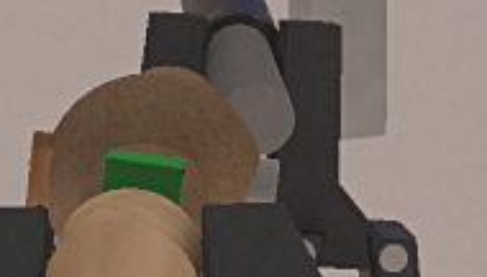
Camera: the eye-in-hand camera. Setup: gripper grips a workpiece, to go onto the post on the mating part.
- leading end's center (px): [168, 121]
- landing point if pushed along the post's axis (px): [168, 118]
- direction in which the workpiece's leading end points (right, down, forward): [0.12, -0.36, 0.92]
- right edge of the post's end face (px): [294, 112]

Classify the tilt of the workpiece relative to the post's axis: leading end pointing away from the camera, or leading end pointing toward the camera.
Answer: away

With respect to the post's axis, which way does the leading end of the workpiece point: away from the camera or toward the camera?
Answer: away

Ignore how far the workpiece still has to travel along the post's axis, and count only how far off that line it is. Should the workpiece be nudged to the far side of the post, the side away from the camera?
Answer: Yes

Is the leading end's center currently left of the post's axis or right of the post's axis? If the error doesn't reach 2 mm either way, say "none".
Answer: left

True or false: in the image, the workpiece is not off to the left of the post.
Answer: False
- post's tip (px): [256, 120]
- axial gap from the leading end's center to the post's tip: 1.8 mm
